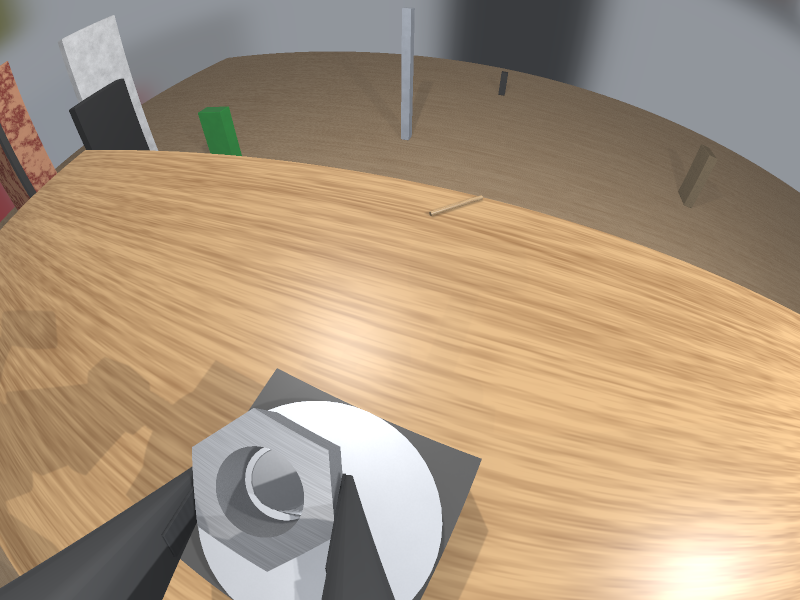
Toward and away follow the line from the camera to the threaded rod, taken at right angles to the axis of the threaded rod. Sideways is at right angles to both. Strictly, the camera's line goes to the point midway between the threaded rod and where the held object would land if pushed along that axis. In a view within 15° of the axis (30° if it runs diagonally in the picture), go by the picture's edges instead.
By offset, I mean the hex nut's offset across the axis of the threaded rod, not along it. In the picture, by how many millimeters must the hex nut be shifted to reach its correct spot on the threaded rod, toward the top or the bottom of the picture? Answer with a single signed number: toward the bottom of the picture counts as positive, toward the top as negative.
-1.4 mm

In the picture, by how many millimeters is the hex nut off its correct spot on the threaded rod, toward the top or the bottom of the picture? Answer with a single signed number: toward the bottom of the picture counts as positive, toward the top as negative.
+1.4 mm

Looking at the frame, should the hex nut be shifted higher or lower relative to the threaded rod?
Higher

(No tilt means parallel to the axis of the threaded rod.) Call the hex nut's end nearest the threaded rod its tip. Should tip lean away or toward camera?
toward

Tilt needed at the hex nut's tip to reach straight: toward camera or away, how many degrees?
Toward, 8°

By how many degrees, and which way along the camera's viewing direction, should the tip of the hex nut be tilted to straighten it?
8° toward the camera

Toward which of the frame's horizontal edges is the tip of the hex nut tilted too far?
Toward the top edge

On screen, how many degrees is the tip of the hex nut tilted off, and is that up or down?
16°, up

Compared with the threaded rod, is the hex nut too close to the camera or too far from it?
Too close

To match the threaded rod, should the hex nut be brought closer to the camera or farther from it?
Farther

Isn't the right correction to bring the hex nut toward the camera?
No
